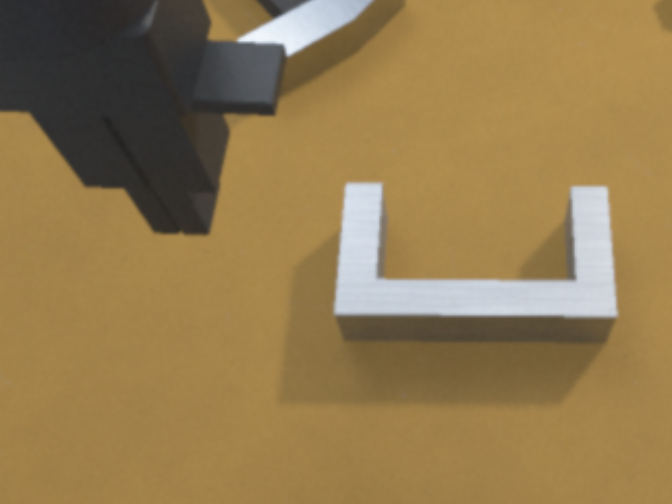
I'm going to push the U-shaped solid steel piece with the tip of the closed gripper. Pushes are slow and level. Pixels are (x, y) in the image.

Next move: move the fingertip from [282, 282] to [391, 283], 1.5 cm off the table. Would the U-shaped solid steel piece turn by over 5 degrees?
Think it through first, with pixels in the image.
In the image, it goes mostly right.
The center of mass is at [476, 282].
The push's line passes through the center of mass.
Pushing right, through the center of mass, slides it with almost no turn.
Answer: No
